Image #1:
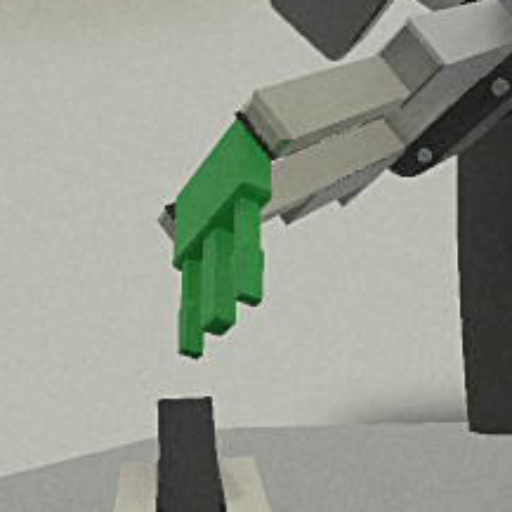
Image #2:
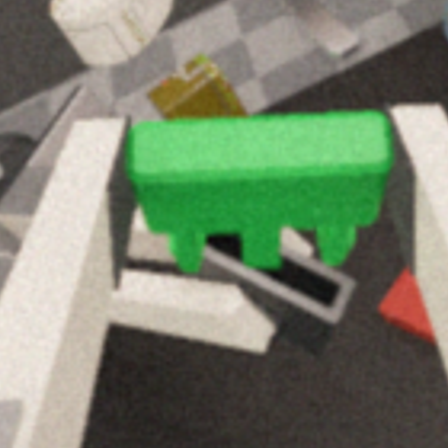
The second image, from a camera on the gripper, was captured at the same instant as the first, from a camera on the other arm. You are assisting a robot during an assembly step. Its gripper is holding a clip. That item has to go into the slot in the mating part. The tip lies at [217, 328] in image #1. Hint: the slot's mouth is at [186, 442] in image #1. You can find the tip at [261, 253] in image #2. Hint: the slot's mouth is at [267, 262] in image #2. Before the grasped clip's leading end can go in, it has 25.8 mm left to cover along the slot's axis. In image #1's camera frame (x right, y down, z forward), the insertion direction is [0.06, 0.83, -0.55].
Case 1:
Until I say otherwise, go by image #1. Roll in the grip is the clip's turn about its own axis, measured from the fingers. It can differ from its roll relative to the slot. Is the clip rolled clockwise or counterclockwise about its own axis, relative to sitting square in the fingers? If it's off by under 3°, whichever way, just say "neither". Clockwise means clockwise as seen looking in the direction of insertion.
neither
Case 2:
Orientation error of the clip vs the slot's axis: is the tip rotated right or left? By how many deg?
Left, 5°
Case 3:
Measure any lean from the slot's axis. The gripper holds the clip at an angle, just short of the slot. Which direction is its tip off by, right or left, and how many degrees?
Left, 5 degrees
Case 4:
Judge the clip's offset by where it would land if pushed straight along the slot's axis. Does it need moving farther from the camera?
No.
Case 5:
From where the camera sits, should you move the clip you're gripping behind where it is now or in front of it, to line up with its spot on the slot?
In front
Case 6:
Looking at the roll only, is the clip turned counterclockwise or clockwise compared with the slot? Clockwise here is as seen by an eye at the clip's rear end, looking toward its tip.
Counterclockwise
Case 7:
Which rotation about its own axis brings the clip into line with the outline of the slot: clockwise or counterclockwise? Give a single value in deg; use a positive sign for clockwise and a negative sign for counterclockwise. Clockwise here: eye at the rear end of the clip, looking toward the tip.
29
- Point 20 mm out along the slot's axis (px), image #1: [181, 351]
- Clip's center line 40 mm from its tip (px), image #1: [219, 186]
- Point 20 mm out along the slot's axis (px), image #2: [275, 223]
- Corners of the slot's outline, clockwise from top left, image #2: [206, 215], [343, 284], [331, 311], [192, 239]
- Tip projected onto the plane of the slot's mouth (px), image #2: [253, 300]
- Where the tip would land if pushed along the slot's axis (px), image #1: [228, 442]
